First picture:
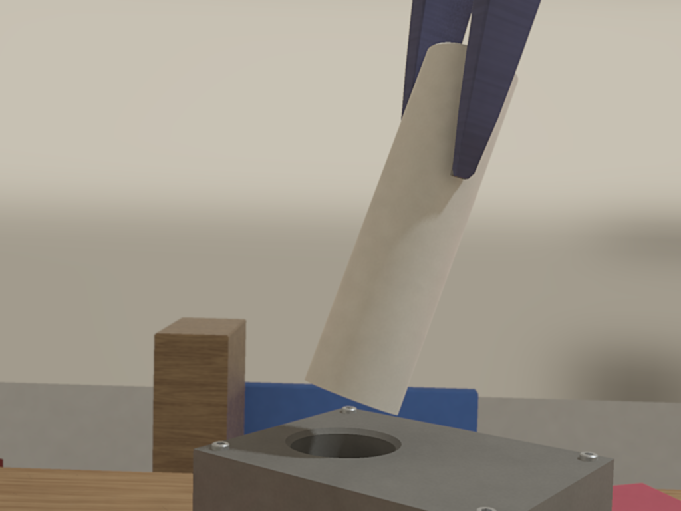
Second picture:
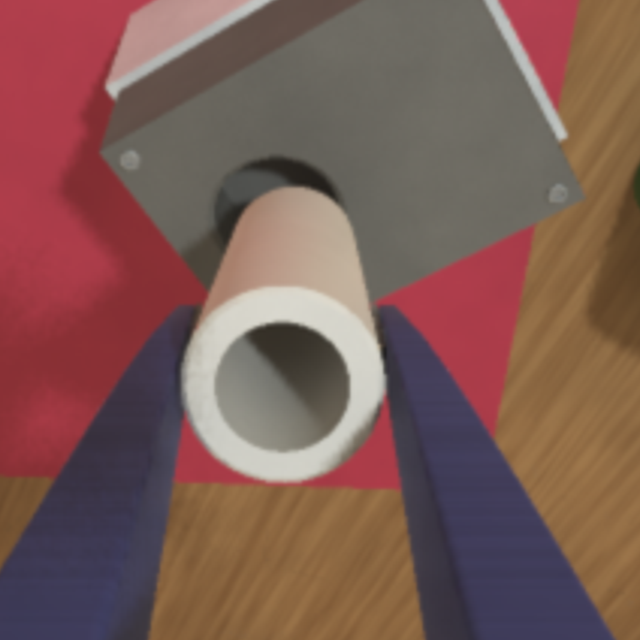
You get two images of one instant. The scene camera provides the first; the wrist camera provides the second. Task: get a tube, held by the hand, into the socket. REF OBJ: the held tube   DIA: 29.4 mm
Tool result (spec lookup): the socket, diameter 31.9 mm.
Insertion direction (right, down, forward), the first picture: [-0.03, 1.00, 0.06]
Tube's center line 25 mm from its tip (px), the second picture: [292, 268]
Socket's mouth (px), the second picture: [276, 217]
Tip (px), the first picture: [350, 396]
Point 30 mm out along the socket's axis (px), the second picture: [275, 283]

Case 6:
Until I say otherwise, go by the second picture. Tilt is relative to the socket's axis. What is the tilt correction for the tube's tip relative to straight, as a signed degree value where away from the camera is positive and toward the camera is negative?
-21.1°

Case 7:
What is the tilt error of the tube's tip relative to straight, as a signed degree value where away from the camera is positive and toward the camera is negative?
+21.1°
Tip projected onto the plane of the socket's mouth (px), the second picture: [293, 216]
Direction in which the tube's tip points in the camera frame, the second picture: [0.02, -0.18, 0.98]
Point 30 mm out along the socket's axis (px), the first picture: [345, 343]
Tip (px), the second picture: [293, 247]
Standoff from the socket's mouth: 15 mm
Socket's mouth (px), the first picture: [343, 442]
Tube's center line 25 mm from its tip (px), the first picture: [379, 317]
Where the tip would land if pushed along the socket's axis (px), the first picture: [349, 445]
